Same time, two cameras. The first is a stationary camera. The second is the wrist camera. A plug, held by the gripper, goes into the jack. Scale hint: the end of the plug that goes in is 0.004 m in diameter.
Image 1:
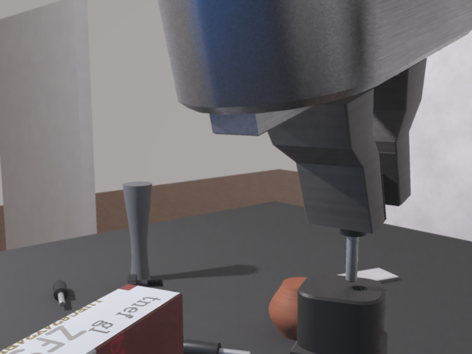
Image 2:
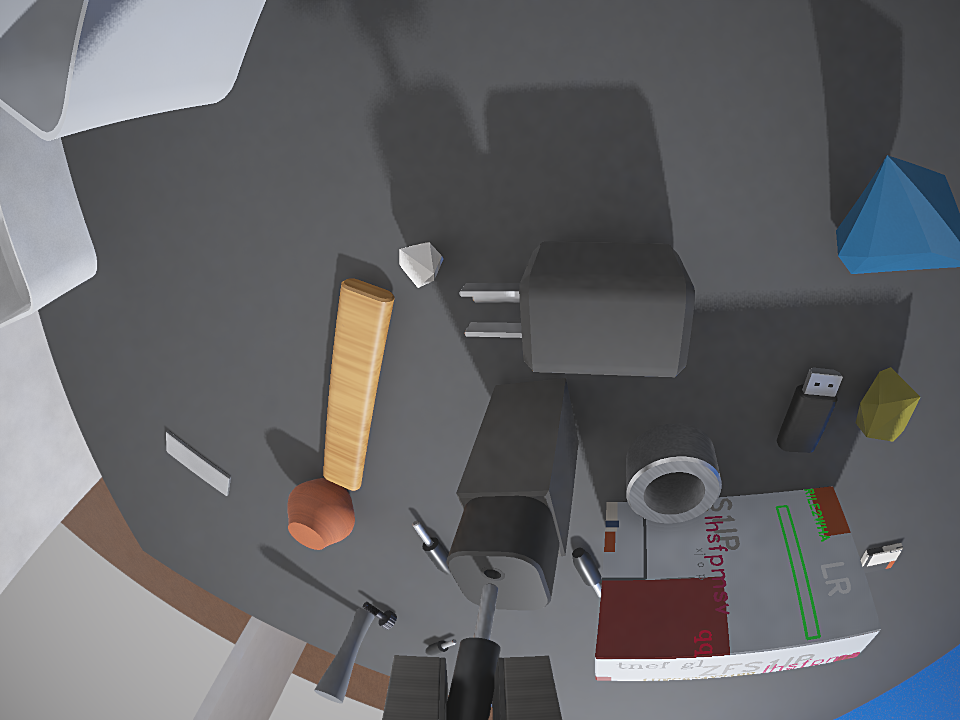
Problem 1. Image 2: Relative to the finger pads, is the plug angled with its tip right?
yes

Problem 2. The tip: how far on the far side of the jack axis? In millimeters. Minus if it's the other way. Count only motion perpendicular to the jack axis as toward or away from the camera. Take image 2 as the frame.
2.6

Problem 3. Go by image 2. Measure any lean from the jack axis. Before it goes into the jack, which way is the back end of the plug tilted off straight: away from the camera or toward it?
The back end is tilted 3° toward the camera.

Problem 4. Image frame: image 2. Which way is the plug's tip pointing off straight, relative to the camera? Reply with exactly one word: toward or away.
away
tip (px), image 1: (351, 280)
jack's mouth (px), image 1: (358, 288)
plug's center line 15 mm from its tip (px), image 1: (352, 240)
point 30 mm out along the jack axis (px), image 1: (360, 204)
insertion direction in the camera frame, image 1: [0.00, 0.99, 0.14]
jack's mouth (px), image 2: (492, 574)
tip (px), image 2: (491, 586)
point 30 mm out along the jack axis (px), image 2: (463, 678)
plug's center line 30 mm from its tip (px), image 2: (471, 690)
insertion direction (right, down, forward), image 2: [0.23, -0.52, 0.83]
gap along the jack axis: 2.3 mm
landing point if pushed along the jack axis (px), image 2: (492, 579)
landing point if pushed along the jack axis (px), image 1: (351, 286)

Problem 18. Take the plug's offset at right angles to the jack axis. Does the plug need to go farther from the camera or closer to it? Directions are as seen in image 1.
Closer to the camera, by 1.0 mm.

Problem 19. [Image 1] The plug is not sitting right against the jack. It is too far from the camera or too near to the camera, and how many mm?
Too far from the camera, by 1.0 mm.
